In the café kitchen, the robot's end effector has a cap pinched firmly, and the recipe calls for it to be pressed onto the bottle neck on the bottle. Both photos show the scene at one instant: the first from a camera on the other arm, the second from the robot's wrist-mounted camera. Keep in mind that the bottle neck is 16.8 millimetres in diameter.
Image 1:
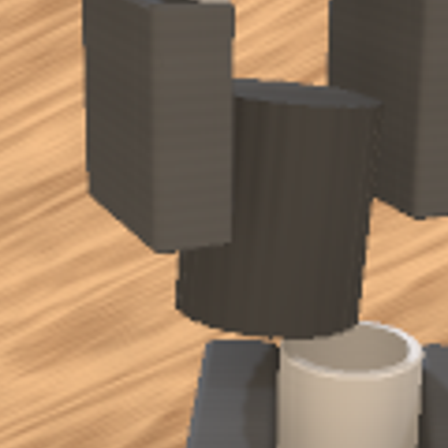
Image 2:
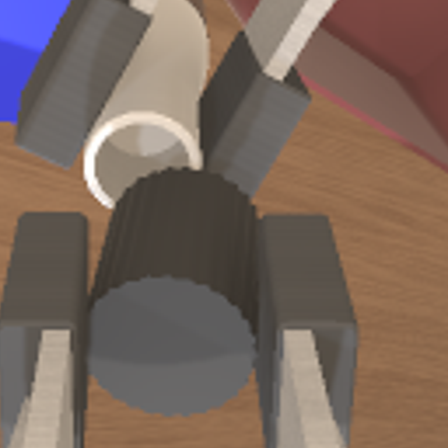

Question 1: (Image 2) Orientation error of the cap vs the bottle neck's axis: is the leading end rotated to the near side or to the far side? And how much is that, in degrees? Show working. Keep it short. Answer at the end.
Leading end at [186, 232]
20 mm back along its center line: [172, 317]
If it were straight, that would be at [190, 310]
The difference has a component of 7.2 px to the far side
At about 6.44 px/mm, that's 7.2 / 6.44 = 1.1 mm
Its back end leans asin(1.1 / 20) = 3° that way, so its leading end points to the near side
Final answer: Near side, 3°
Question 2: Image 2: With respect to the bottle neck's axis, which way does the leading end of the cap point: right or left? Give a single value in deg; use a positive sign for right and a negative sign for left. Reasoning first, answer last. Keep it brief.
Leading end at [186, 232]
20 mm back along its center line: [172, 317]
If it were straight, that would be at [190, 310]
The difference has a component of 17.5 px left
At about 7.73 px/mm, that's 17.5 / 7.73 = 2.3 mm
Its back end leans asin(2.3 / 20) = 7° that way, so its leading end points right
Final answer: +7
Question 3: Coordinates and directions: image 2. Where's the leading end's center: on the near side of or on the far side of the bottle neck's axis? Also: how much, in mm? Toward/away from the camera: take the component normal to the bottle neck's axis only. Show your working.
Image 2: leading end at [186, 232], bottle neck at [142, 166]
Image 1: leading end at [267, 310], bottle neck at [351, 346]
Let g be the gap along the axis, d the offset away from image 2's camera, and s the offset to the right in image 2
s ≈ 6.1 mm
In image 2 it looks 9.5 mm out along the axis: 0.45 g + 0.89 d - 0.04 s = 9.5
In image 1 it looks 3.8 mm out along the axis: 0.92 g + 0.34 d - 0.21 s = 3.8
Solving: g = 1.8 mm, d = 10.0 mm
Final answer: Far side, 10.0 mm
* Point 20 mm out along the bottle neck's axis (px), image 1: [359, 182]
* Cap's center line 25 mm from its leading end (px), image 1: [287, 105]
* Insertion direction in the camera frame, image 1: [-0.04, 0.94, 0.34]
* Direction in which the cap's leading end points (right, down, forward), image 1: [-0.11, 0.97, 0.24]
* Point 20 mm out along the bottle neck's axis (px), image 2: [140, 237]
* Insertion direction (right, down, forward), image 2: [0.00, -0.42, 0.91]
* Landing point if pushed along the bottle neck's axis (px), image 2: [185, 226]
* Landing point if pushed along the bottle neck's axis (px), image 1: [266, 324]
